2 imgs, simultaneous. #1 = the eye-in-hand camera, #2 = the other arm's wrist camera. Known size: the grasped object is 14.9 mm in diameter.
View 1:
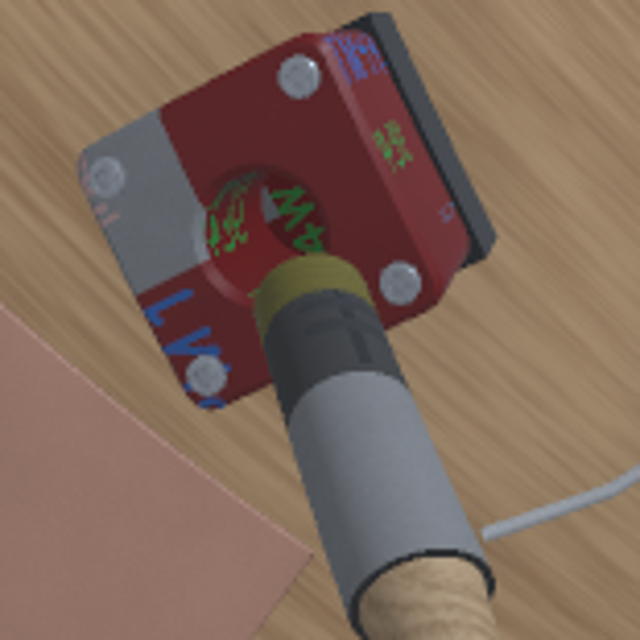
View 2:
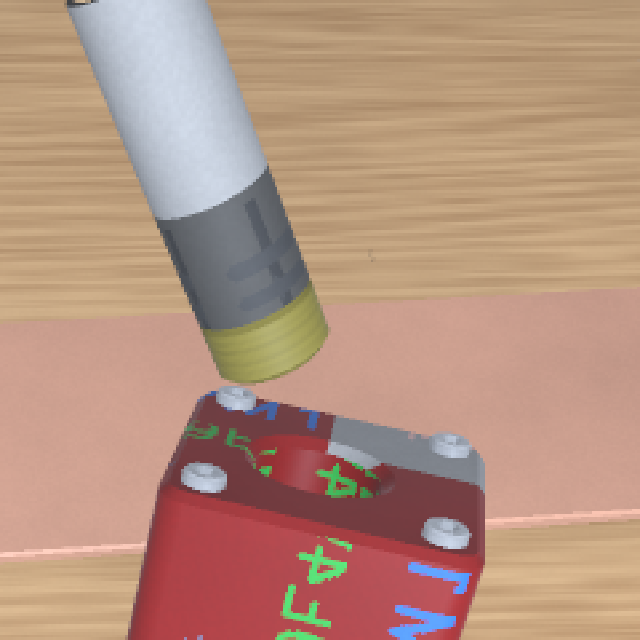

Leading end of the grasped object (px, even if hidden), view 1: (309, 298)
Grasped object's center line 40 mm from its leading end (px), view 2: (160, 65)
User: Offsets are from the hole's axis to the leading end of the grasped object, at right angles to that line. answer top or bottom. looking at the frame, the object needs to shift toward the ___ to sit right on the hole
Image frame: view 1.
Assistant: top
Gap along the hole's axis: 16.1 mm
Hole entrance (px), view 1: (260, 237)
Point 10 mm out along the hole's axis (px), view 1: (240, 250)
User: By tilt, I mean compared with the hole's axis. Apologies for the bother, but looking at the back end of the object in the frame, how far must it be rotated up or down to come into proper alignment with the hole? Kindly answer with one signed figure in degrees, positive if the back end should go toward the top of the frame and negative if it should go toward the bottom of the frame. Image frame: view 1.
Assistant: +23°
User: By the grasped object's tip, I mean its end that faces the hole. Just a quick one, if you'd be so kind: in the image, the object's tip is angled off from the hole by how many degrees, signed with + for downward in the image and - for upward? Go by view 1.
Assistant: -23°
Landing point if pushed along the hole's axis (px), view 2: (248, 470)
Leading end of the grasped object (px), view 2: (275, 356)
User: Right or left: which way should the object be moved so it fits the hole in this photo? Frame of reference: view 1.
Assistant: left
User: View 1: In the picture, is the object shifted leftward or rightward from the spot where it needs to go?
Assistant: It's shifted rightward.
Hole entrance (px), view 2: (319, 465)
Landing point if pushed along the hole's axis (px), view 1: (336, 272)
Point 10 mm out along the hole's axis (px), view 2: (337, 396)
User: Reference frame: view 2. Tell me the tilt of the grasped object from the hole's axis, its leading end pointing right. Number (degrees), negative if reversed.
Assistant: 31
